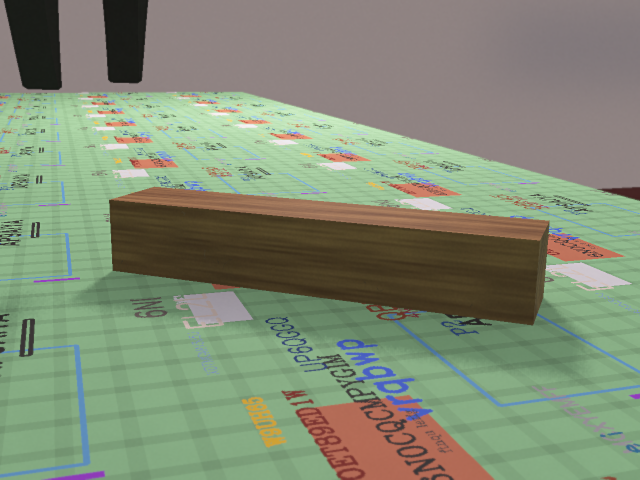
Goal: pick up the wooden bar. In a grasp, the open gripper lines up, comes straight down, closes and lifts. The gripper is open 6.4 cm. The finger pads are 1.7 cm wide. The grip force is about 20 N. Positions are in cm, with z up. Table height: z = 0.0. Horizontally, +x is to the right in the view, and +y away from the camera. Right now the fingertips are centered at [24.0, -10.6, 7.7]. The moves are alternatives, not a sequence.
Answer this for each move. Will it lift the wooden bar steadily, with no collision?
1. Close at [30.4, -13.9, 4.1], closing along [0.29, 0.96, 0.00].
No.
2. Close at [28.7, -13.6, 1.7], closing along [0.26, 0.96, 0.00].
Yes.
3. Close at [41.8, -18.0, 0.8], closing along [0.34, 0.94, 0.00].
Yes.
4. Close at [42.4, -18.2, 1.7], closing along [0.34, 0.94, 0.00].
Yes.
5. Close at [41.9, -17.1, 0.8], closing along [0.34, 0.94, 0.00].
Yes.
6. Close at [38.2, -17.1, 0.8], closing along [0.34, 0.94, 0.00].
Yes.
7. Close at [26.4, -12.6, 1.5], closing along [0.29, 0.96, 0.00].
Yes.
